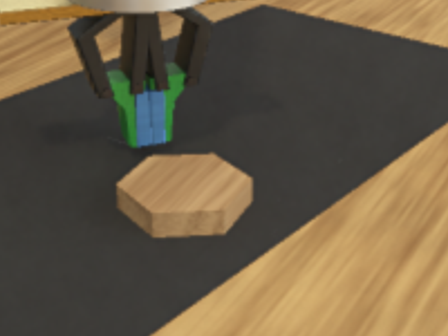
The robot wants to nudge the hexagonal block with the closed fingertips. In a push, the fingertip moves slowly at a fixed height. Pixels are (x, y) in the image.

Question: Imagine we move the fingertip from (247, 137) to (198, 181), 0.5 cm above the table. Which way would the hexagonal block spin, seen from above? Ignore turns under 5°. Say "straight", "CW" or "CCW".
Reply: straight
